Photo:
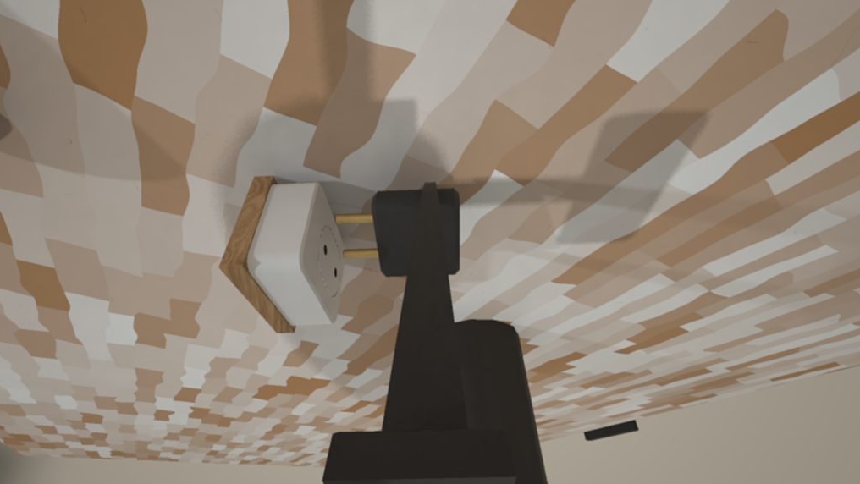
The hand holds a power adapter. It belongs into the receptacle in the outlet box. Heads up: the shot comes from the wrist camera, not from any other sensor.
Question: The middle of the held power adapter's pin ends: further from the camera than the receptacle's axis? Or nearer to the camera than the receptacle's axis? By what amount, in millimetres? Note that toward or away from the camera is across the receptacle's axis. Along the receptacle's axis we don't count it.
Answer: Nearer, 9.9 mm

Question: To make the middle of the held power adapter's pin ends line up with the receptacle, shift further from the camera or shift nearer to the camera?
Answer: Further

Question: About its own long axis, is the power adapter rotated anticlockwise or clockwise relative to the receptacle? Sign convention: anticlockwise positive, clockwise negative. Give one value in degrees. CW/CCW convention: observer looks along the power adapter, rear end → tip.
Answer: -18

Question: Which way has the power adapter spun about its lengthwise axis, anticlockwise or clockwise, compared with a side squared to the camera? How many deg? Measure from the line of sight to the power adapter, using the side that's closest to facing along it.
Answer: Anticlockwise, 33°

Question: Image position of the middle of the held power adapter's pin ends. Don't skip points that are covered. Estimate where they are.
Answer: [340, 237]

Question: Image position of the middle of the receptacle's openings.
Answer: [330, 261]

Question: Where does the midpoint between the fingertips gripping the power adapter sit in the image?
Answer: [432, 229]

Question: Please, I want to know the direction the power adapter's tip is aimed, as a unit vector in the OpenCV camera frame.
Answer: [-1.00, 0.04, 0.02]

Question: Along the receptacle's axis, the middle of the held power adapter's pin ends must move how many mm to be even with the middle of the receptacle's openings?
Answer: 7.6 mm

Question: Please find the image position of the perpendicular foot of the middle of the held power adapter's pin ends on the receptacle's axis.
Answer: [346, 260]

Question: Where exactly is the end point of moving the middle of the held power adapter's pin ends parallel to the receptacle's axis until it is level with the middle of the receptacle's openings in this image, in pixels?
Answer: [323, 238]

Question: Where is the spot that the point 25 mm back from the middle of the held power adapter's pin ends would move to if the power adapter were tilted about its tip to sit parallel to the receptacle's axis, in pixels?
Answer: [395, 234]
